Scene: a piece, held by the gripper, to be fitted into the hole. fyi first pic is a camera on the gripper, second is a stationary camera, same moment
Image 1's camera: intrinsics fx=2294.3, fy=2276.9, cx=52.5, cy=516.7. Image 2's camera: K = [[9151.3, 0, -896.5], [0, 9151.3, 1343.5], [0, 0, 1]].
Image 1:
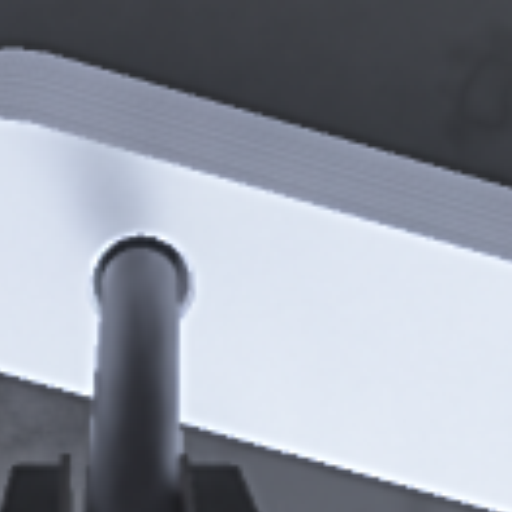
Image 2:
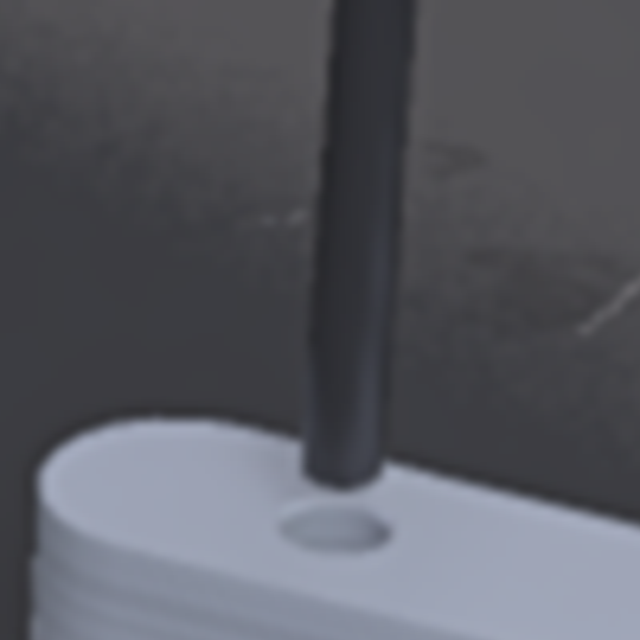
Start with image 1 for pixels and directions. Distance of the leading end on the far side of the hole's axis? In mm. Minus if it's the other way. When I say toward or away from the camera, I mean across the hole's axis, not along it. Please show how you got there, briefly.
Image 1: leading end at x=140, y=282, hole at x=141, y=283
Image 2: leading end at x=340, y=475, hole at x=335, y=524
Let g be the gap along the axis, d the offset away from image 1's camera, and s the offset to the right in image 1
s ≈ -0.1 mm
In image 1 it looks -0.1 mm out along the axis: 0.31 g + 0.95 d = -0.1
In image 2 it looks 3.6 mm out along the axis: 0.88 g - 0.47 d - 0.06 s = 3.6
Solving: g = 3.4 mm, d = -1.2 mm
Answer: -1.2

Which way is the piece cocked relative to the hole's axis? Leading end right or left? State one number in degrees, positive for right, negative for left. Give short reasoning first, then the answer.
Leading end at x=140, y=282
30 mm back along its center line: x=135, y=420
If it were straight, that would be at x=135, y=420
The difference has a component of 0.0 px left
At about 14.75 px/mm, that's 0.0 / 14.75 = 0.0 mm
Its tail end leans asin(0.0 / 30) = 0° that way
Answer: 0

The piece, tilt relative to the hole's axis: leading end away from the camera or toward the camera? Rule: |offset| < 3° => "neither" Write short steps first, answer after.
Leading end at x=140, y=282
30 mm back along its center line: x=135, y=420
If it were straight, that would be at x=135, y=420
The difference has a component of 0.0 px away from the camera
At about 13.61 px/mm, that's 0.0 / 13.61 = 0.0 mm
Its tail end leans asin(0.0 / 30) = 0° that way
Answer: neither
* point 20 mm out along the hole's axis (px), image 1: x=138, y=368
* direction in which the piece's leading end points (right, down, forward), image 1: [0.04, -0.41, 0.91]
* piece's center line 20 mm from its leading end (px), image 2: x=358, y=227
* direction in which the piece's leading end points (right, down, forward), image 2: [0.01, 0.84, 0.55]
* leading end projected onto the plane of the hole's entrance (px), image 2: x=337, y=517
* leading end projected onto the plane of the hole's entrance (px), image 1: x=140, y=269
